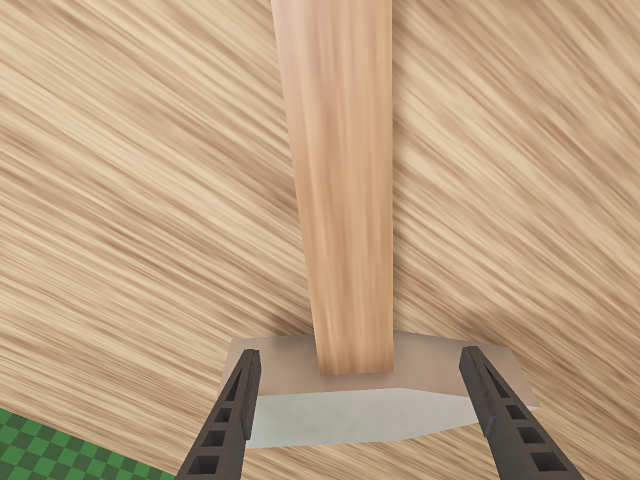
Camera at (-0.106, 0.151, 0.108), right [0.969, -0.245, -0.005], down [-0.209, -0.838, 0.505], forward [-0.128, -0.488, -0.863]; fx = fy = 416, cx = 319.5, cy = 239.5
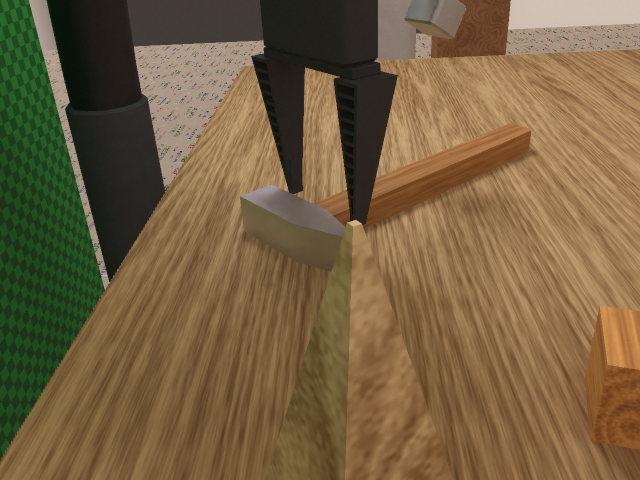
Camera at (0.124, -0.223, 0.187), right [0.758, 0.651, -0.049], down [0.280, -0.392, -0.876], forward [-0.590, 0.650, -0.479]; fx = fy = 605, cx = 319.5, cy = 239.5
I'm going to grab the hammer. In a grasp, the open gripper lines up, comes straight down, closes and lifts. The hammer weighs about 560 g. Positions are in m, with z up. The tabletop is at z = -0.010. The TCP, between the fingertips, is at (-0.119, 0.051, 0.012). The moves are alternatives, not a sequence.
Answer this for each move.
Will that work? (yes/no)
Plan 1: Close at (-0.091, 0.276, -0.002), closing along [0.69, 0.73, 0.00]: no
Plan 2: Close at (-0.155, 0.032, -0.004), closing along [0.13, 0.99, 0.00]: yes
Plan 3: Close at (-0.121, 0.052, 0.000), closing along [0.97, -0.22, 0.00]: yes
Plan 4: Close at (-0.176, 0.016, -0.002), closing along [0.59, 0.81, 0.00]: no
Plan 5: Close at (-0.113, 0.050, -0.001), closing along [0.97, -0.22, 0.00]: yes
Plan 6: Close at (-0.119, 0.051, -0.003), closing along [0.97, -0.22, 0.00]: yes
